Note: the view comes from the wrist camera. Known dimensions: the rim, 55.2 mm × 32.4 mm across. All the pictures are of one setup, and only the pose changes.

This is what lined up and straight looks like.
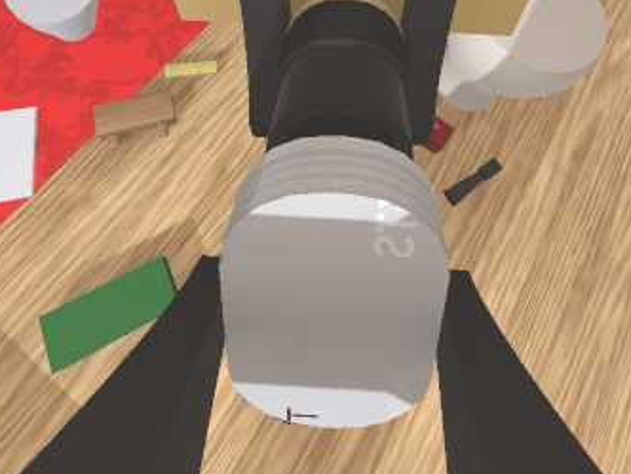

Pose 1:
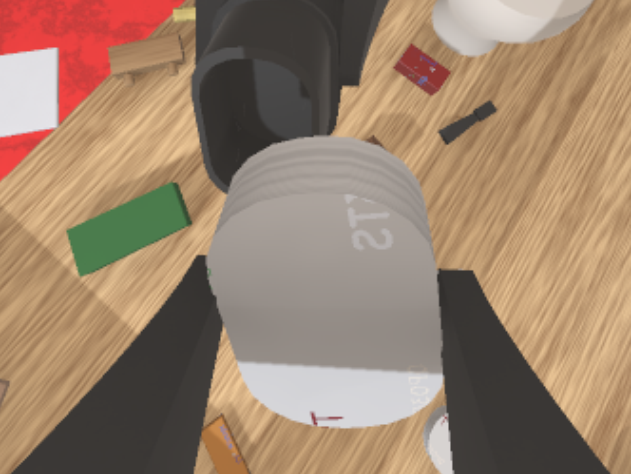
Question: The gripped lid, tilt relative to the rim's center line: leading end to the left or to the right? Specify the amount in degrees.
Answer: 2° left
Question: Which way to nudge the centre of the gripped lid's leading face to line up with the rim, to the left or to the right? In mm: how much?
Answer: 23.0 mm left

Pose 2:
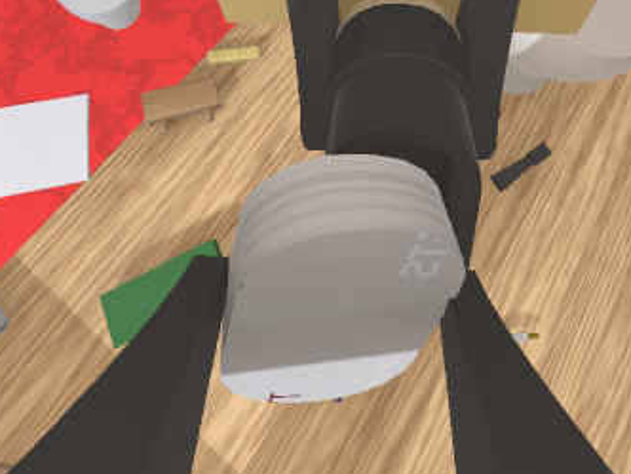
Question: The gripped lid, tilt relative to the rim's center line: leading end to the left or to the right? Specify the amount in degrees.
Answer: 13° left
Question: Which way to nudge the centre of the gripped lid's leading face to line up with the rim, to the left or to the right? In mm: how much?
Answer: 14.4 mm right

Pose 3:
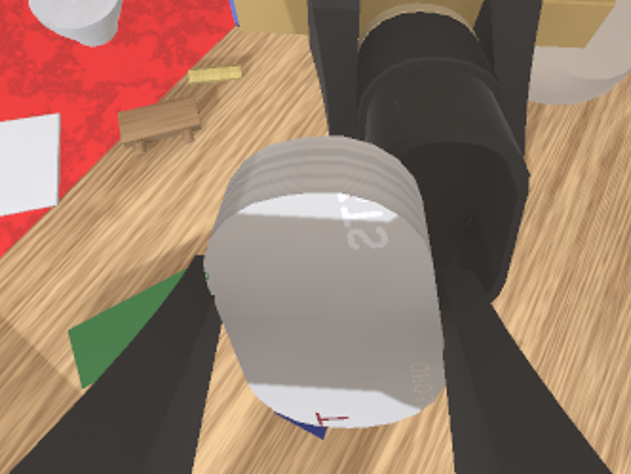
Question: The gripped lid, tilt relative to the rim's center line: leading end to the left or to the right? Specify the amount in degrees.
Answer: 0°
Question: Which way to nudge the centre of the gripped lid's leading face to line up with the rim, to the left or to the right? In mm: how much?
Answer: 22.2 mm right

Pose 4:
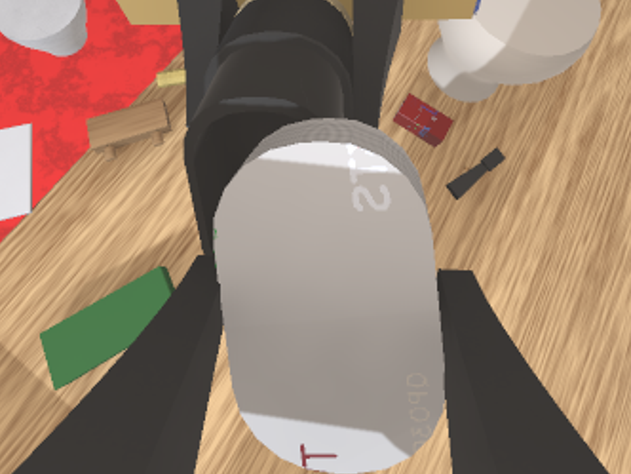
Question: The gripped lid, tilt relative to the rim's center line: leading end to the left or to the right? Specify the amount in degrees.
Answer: 5° right
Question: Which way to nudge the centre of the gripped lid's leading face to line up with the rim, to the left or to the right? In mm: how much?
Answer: 15.8 mm left

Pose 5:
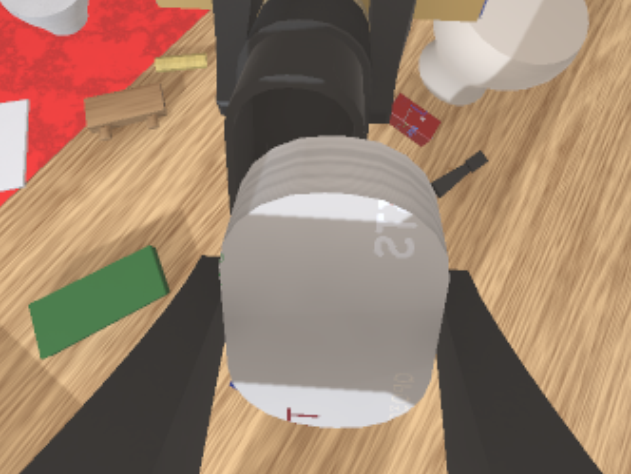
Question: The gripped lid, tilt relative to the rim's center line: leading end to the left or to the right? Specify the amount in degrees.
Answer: 0°
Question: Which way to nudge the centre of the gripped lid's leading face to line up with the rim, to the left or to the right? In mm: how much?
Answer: 10.8 mm left

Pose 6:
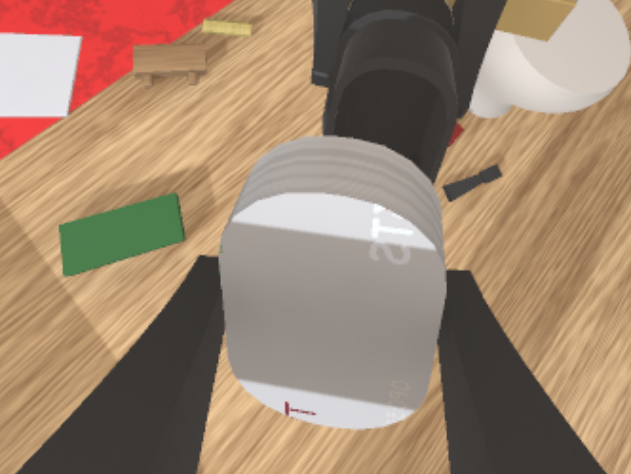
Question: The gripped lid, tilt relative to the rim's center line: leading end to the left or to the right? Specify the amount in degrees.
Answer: 0°
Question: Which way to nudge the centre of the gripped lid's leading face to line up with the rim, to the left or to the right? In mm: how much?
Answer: 7.0 mm right

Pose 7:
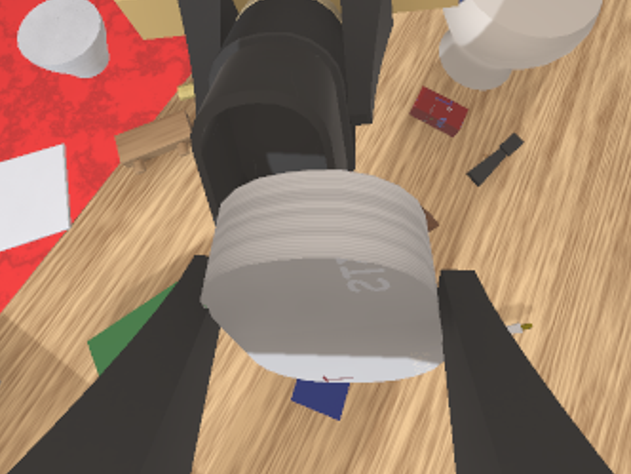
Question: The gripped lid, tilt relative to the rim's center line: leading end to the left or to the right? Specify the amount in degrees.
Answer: 3° left
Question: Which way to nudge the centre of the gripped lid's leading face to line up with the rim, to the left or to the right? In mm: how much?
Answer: 15.8 mm left
